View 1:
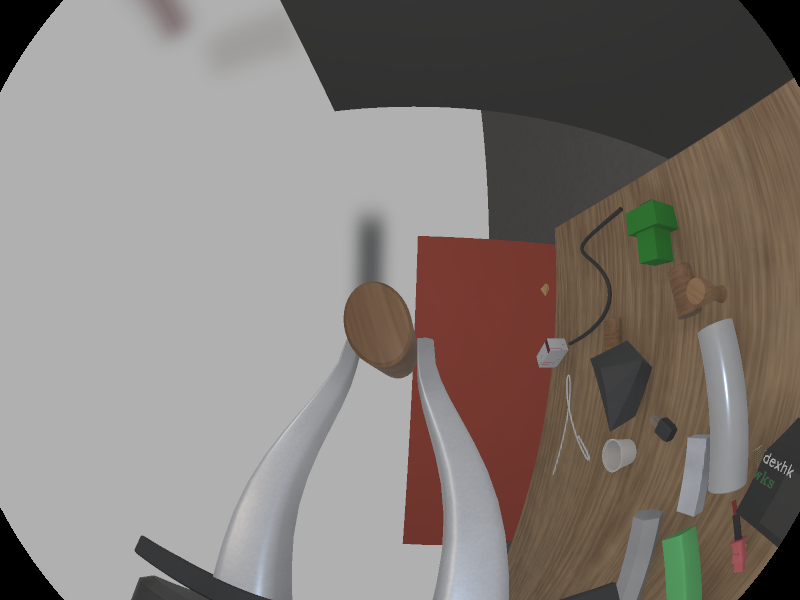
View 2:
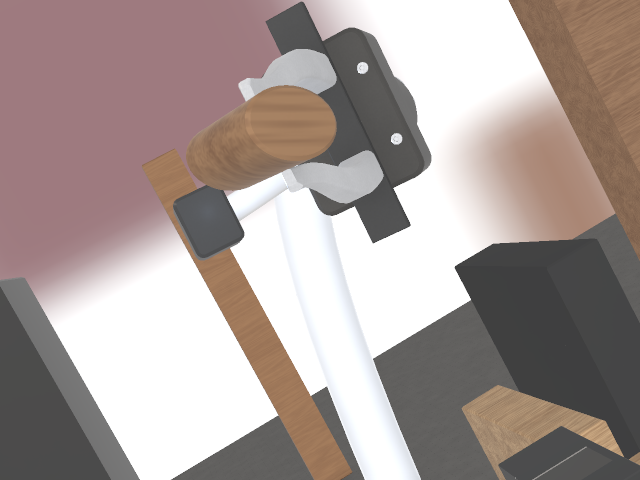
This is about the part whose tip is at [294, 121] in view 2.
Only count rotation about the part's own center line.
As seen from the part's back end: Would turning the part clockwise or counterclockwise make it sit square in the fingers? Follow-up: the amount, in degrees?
clockwise, 19°

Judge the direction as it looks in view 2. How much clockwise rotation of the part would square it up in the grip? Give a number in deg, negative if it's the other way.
-19

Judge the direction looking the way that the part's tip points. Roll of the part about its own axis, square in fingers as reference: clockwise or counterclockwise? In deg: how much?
counterclockwise, 19°
